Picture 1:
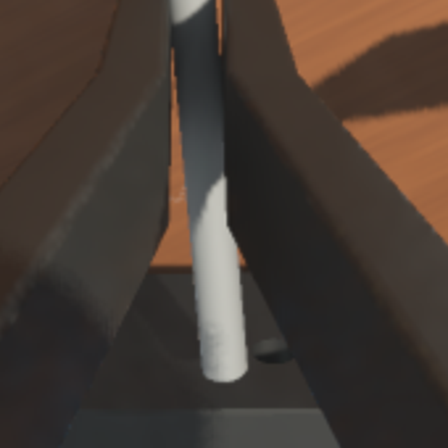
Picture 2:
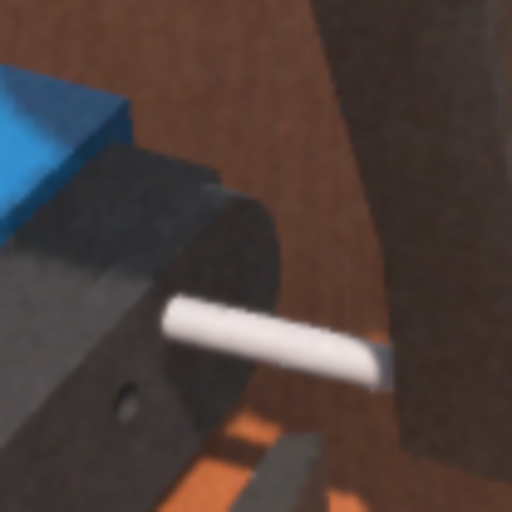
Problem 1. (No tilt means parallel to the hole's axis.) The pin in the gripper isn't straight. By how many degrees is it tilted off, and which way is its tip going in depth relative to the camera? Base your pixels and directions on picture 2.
3.2°, tip toward the camera
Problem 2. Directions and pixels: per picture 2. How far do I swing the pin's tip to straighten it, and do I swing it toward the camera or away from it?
3.2°, away from the camera
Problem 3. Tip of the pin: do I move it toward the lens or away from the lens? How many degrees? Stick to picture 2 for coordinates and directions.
Away from the lens, 3.2°
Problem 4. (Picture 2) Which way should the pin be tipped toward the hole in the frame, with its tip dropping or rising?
rising
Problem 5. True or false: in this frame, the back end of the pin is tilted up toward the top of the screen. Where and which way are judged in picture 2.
True
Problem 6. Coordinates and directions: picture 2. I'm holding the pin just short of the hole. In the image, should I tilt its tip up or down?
Up
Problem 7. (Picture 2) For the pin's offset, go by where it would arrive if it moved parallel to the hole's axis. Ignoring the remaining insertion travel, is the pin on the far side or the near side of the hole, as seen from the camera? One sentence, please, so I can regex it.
It is on the near side.
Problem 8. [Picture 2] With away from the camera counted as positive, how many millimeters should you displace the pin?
2 mm
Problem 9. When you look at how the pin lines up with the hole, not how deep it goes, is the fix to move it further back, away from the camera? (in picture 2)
Yes
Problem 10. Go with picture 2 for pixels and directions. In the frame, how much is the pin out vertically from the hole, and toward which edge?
10 mm, toward the top edge
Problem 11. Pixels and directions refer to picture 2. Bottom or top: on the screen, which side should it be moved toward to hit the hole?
bottom
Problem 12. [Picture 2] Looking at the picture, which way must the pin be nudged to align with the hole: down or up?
Down
